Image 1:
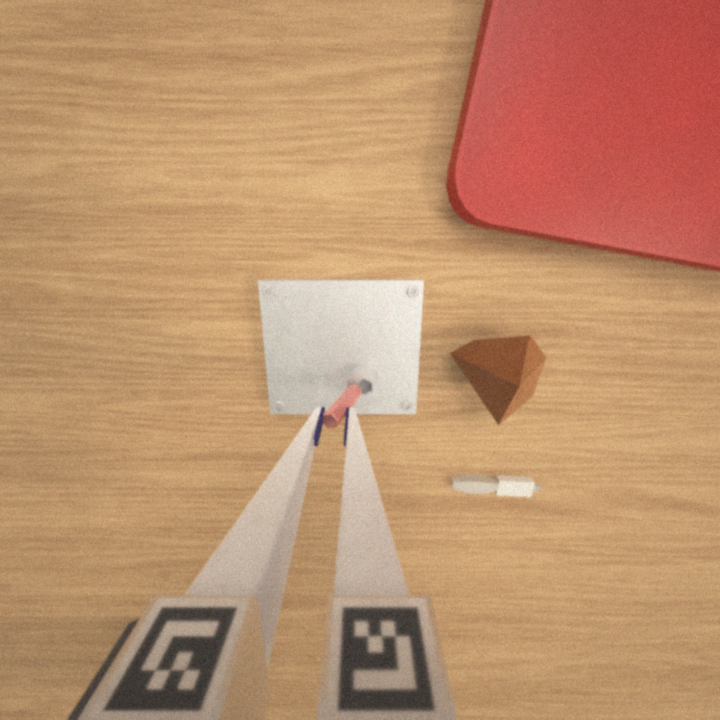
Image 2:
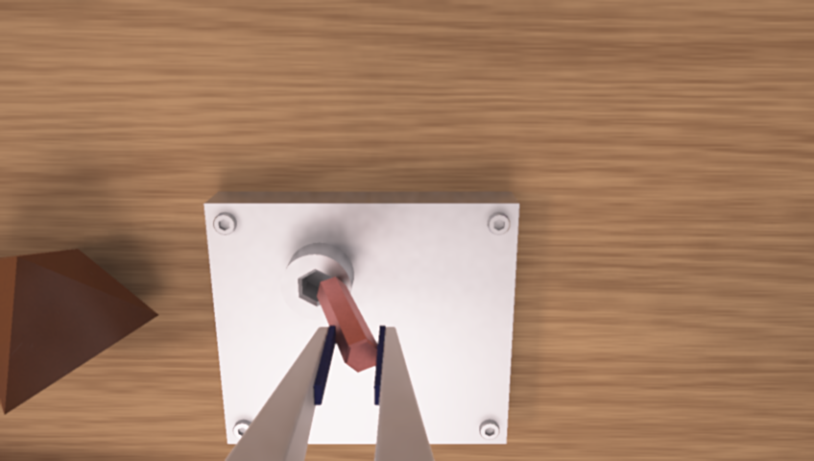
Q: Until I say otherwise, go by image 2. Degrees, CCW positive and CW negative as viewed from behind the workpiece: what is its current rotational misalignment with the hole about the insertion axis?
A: -15°
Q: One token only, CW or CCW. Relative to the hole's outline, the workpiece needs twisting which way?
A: CCW
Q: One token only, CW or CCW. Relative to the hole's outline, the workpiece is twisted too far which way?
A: CW
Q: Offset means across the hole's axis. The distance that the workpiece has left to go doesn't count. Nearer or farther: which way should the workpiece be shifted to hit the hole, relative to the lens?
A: Farther
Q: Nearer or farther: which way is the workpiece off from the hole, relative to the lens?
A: Nearer
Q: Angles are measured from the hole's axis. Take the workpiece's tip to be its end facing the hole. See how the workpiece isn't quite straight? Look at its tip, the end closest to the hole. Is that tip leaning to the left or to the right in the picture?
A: Left
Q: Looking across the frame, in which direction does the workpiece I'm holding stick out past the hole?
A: To the right.
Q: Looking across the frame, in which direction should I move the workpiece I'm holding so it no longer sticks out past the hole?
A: To the left.
